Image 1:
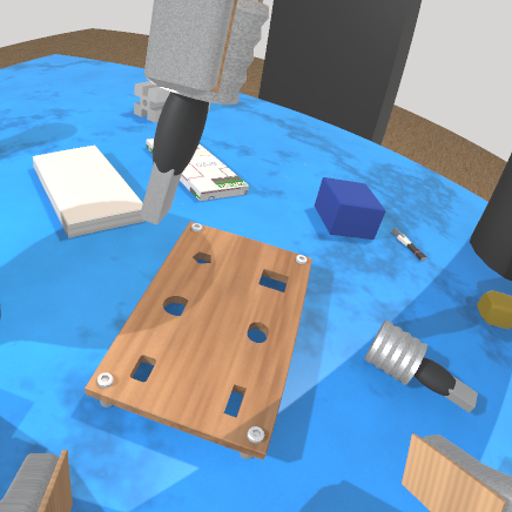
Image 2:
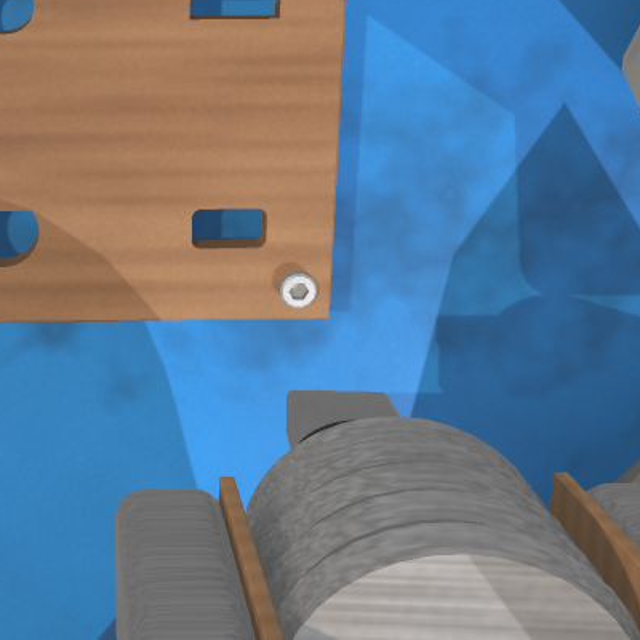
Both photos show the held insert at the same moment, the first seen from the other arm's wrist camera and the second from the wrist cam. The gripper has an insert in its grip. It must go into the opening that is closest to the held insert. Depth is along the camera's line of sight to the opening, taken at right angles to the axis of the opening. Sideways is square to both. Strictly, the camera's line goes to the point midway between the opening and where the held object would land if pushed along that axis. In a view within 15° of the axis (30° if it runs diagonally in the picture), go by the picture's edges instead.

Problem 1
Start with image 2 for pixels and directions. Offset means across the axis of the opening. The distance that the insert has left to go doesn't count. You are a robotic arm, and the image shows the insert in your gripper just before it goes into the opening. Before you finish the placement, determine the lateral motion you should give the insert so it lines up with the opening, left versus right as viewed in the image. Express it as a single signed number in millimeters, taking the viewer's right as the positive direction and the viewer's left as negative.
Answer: -2.8 mm
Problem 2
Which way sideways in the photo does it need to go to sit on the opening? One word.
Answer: left
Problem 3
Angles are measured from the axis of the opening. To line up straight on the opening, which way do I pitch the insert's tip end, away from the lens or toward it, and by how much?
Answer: Toward the lens, 11°
